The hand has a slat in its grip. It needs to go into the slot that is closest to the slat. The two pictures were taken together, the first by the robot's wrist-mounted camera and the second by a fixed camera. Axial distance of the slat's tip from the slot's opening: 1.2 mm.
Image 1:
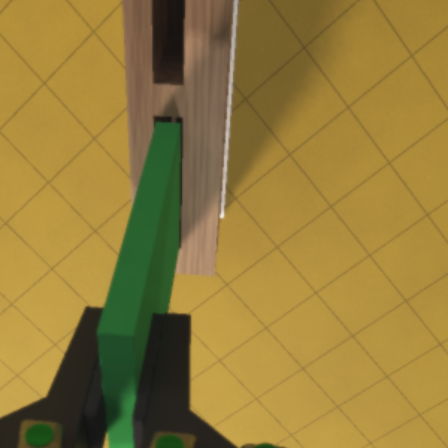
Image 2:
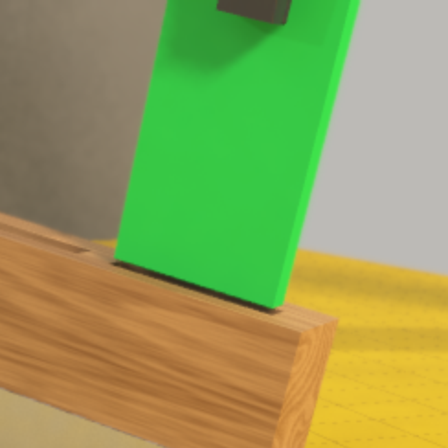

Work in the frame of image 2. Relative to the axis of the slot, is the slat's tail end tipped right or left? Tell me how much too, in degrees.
0 deg

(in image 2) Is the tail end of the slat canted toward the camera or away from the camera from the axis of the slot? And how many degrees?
0 deg

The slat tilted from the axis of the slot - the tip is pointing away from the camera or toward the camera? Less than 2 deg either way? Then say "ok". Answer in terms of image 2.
ok
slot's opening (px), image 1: (168, 187)
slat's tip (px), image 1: (168, 190)
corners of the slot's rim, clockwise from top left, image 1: (153, 115), (183, 117), (181, 248), (155, 246)
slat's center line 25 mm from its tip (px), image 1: (156, 246)
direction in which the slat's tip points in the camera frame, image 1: [0.10, -0.69, 0.72]
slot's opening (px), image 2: (194, 287)
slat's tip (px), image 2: (197, 281)
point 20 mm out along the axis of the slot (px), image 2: (216, 191)
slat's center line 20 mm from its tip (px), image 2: (219, 186)
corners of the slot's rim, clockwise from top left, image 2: (107, 263), (122, 260), (284, 311), (271, 315)
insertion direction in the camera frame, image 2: [-0.21, 0.91, 0.37]
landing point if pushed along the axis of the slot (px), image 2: (195, 287)
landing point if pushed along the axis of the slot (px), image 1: (169, 187)
